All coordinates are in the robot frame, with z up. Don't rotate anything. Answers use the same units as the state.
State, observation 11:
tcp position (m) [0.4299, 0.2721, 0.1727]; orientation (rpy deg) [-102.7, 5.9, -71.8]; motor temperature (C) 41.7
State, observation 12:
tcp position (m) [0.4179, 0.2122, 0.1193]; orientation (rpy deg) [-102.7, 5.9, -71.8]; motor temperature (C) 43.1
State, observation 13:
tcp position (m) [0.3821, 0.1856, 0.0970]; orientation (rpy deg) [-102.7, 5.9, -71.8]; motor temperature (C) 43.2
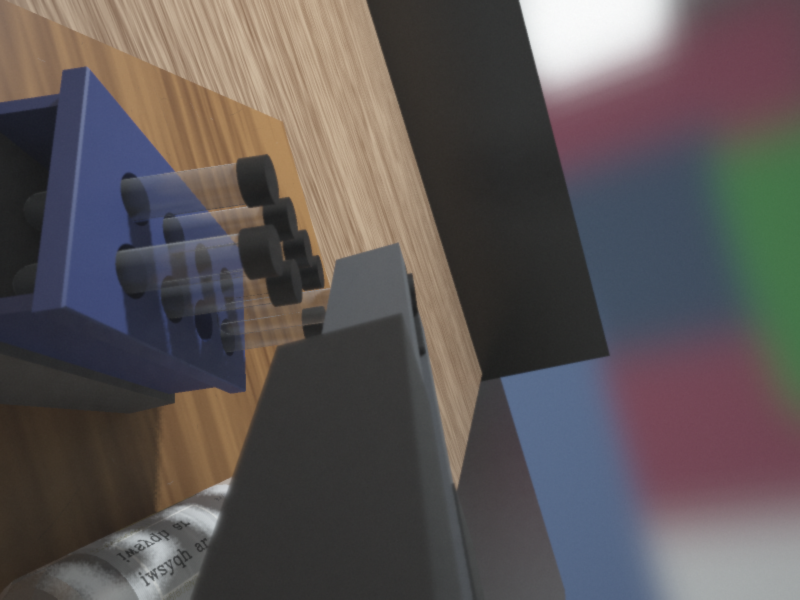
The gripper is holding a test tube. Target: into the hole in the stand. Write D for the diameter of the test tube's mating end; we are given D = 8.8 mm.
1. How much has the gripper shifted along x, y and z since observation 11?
[-0.0478, -0.0865, -0.0757]
